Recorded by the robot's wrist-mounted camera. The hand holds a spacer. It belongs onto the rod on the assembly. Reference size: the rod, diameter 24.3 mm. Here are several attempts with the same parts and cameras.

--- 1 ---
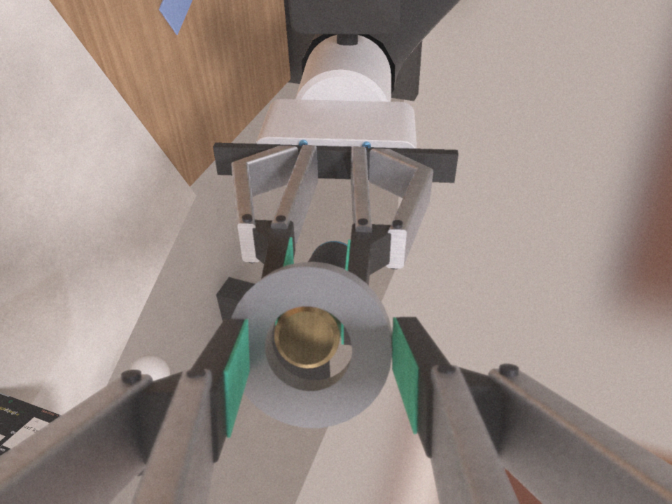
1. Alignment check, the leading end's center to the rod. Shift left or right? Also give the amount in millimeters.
2.4 mm left
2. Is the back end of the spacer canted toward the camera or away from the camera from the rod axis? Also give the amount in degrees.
0.1° toward
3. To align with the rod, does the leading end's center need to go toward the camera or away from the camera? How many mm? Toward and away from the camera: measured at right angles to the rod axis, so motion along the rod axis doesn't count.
5.1 mm away
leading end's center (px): (312, 340)

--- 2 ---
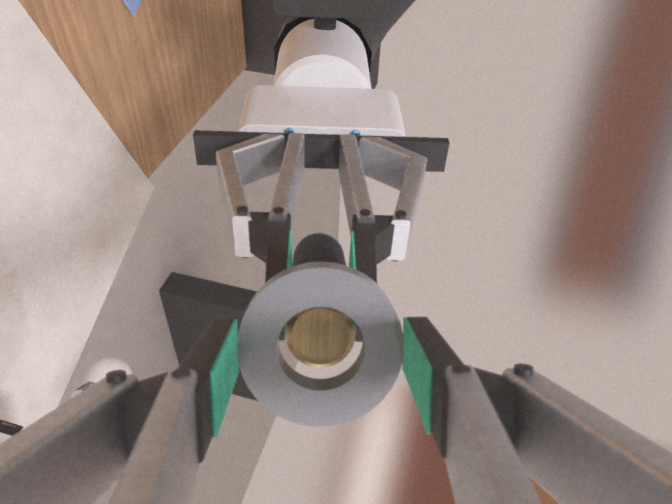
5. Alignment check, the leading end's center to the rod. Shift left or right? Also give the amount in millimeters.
0.0 mm
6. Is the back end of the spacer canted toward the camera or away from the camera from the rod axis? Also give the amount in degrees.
0.0°
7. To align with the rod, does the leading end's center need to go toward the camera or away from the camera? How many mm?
0.0 mm
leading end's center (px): (320, 339)

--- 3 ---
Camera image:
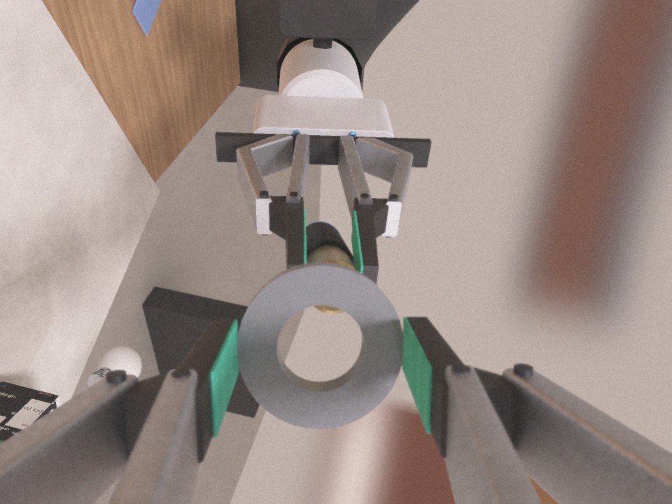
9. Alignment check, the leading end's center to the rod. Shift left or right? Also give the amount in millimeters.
8.6 mm right
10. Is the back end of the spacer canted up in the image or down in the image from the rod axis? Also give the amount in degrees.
2.9° up
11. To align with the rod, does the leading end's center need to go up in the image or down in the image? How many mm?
5.8 mm up
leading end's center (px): (320, 340)

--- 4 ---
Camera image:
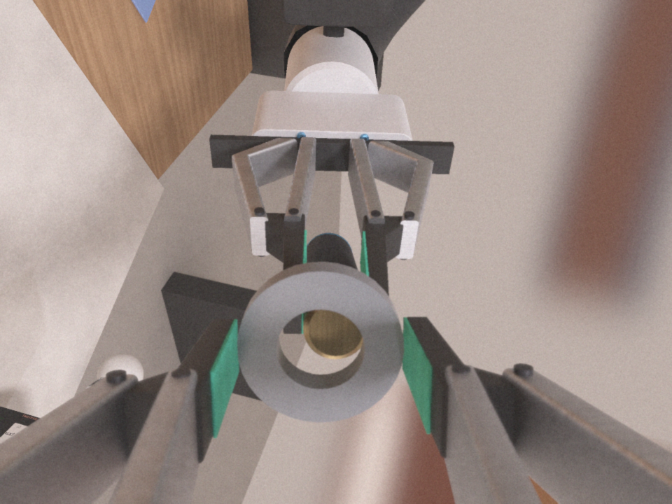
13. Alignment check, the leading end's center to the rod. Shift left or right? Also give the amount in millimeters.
5.4 mm right
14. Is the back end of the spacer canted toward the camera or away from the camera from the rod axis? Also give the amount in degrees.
6.6° away
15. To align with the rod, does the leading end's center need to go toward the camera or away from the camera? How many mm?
3.1 mm away
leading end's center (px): (321, 337)
